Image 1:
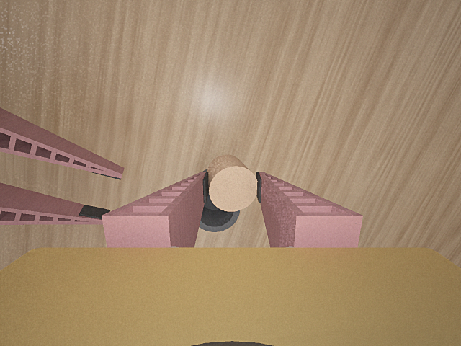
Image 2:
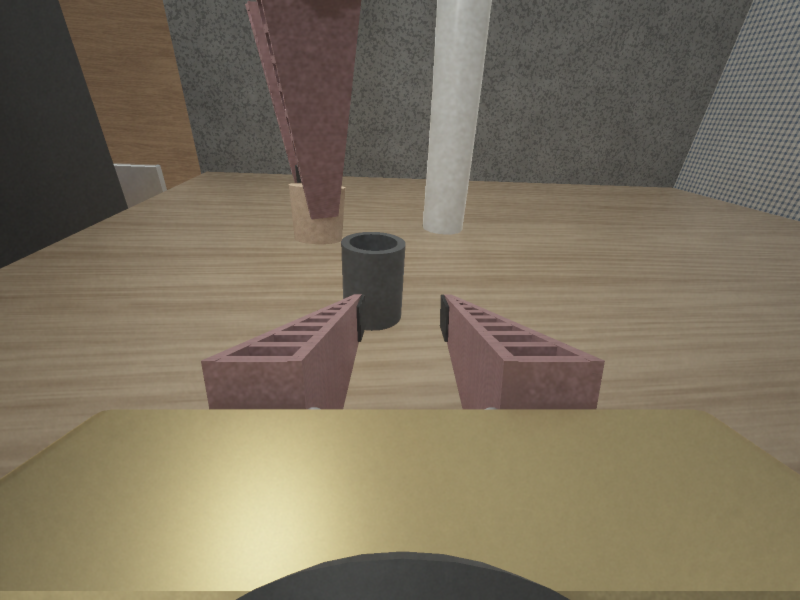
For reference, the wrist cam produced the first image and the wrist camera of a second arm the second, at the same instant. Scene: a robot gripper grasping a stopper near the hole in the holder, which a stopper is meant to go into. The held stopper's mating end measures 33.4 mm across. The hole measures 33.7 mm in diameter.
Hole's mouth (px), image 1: (215,210)
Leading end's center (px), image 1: (225,172)
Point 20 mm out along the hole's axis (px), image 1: (215,221)
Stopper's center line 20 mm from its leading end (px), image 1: (230,181)
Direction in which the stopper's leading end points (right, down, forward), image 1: [-0.20, -0.38, 0.90]
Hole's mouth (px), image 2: (373,242)
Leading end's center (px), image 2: (318,239)
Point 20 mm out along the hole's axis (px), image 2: (374,213)
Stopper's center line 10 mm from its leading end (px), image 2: (318,224)
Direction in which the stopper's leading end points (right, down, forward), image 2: [-0.07, 0.92, 0.38]
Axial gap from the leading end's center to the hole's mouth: 2.2 mm
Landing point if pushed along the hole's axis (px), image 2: (318,242)
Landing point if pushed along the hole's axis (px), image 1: (225,171)

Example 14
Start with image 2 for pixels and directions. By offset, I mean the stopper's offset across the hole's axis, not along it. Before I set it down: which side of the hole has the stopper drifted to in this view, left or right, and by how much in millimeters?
Left, 37.3 millimeters

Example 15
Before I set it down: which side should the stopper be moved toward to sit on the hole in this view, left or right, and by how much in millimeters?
Right, 37.3 millimeters

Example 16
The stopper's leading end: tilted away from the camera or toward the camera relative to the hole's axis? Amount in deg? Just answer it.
7 deg toward

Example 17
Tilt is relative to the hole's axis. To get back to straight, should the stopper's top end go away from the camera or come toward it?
Toward
